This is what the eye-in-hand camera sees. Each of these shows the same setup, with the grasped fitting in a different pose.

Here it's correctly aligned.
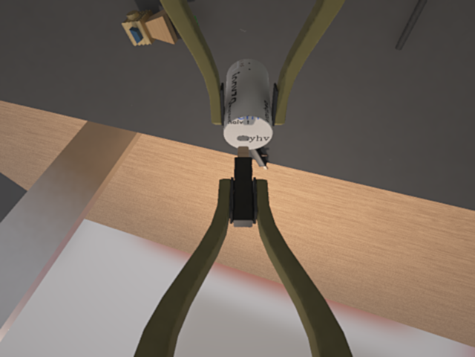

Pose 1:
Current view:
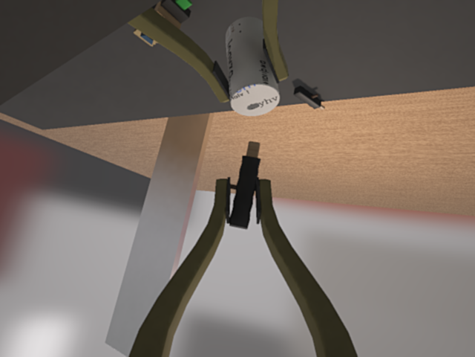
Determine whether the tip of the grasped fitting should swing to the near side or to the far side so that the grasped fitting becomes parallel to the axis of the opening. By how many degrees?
far side, 4°
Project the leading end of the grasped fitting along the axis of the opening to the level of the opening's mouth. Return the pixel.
(250, 105)
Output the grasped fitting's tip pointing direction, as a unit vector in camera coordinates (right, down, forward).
[0.19, -0.94, 0.27]

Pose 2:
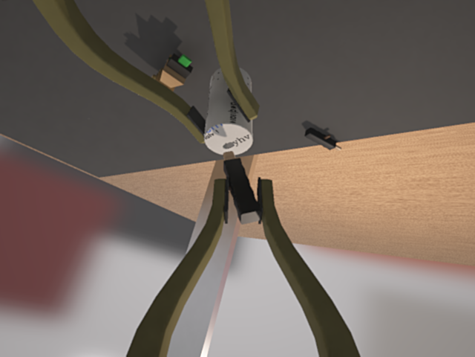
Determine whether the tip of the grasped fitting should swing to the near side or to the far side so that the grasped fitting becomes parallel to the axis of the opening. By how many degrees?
near side, 11°
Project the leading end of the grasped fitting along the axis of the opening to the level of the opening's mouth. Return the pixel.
(228, 145)
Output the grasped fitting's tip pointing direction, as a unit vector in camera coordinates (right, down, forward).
[-0.25, -0.71, 0.66]

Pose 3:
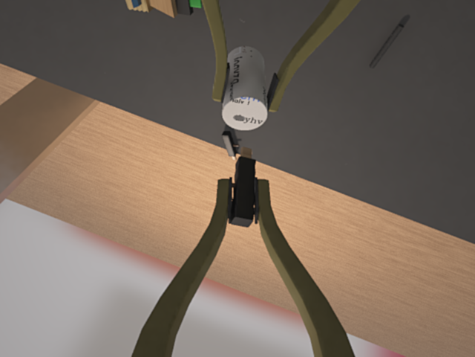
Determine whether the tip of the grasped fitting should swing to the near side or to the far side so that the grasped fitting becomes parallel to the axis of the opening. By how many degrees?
near side, 3°
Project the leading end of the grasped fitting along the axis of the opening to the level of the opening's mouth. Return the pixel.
(246, 117)
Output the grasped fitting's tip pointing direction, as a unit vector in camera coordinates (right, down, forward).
[0.07, -0.81, 0.58]
